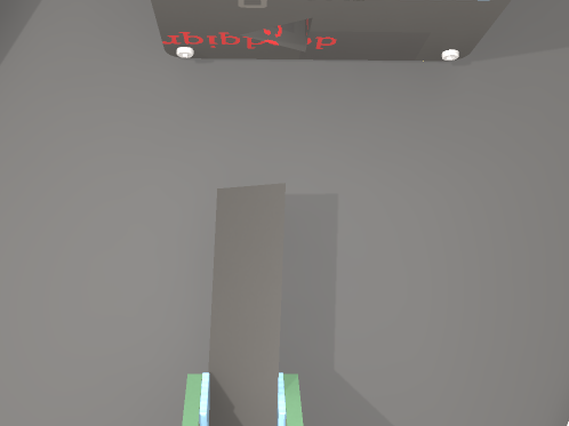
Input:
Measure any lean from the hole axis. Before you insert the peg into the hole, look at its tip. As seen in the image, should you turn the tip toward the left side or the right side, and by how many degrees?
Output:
The left side, 2.4 degrees

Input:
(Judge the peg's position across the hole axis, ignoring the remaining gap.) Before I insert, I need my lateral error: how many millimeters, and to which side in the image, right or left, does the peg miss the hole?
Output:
6.3 mm, left

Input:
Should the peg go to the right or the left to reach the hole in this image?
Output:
The right

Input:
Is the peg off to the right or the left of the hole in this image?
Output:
The left

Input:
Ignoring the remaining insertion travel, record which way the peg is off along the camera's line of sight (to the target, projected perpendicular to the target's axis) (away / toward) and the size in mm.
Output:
Away, 4.3 mm

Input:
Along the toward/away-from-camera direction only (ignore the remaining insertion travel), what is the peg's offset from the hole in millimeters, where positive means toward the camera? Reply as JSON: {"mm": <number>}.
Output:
{"mm": -4.3}
